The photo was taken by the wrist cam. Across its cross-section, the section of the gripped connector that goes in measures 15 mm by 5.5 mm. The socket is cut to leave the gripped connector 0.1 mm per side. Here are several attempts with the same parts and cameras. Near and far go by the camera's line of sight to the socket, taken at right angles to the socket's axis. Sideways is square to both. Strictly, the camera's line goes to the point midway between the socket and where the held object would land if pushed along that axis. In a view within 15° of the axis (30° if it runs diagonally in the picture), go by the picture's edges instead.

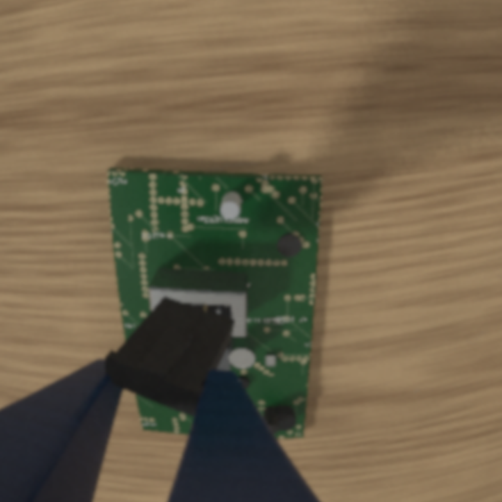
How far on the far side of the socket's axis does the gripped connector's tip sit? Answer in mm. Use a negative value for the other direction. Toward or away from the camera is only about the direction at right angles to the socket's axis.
-4.7
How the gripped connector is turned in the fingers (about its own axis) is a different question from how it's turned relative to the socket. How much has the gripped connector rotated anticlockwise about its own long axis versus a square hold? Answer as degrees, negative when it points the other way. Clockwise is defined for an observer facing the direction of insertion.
-15
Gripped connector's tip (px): (197, 318)
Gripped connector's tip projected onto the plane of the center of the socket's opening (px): (202, 297)

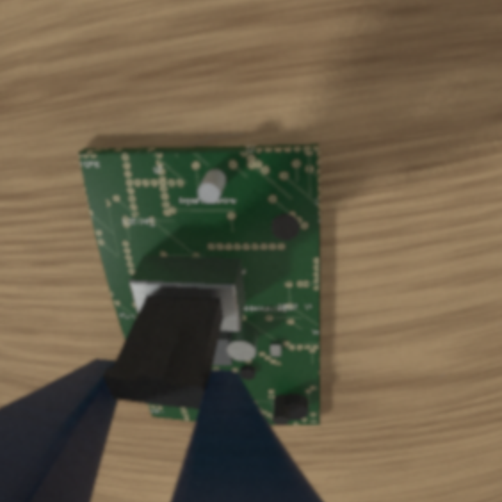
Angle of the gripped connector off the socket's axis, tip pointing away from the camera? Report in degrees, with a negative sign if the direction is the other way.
0
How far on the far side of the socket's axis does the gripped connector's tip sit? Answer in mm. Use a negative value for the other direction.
0.0
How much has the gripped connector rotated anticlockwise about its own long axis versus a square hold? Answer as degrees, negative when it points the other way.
0
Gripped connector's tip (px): (184, 308)
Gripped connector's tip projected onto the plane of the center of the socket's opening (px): (184, 308)

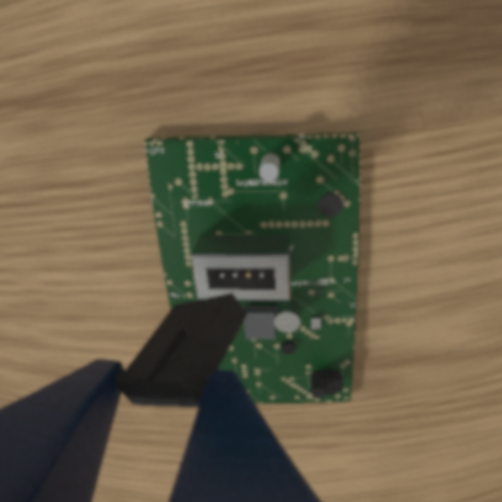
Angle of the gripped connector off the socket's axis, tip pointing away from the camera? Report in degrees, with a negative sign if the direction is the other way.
-11
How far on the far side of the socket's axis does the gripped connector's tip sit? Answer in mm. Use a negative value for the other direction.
-0.3
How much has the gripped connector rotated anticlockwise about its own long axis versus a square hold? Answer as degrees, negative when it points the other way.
26
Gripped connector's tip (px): (210, 308)
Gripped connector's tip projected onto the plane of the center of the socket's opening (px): (221, 272)

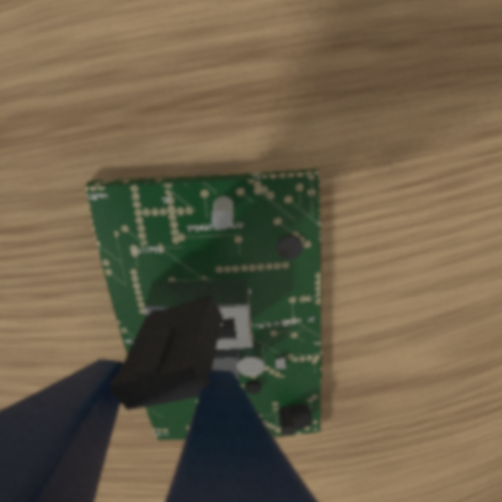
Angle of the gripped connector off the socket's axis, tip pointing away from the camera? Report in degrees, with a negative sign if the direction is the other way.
2
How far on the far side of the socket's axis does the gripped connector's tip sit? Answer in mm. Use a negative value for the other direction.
-4.1
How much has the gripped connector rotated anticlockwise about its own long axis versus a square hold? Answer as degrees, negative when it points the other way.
21
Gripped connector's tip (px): (184, 314)
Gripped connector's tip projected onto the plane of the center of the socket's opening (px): (184, 312)
